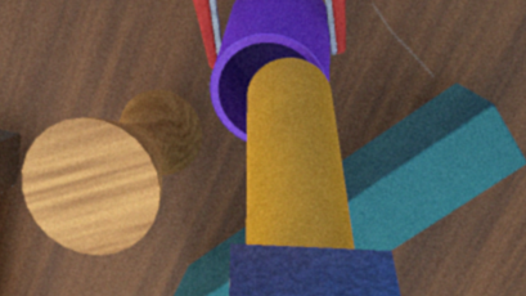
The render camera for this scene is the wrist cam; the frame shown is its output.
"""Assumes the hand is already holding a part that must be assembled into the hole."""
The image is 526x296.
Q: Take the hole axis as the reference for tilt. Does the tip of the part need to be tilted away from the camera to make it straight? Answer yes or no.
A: yes
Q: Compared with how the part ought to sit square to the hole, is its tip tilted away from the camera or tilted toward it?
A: Toward it
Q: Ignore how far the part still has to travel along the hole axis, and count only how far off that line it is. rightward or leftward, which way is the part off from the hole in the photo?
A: rightward
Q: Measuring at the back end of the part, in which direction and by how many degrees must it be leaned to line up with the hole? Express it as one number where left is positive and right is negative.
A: +6°
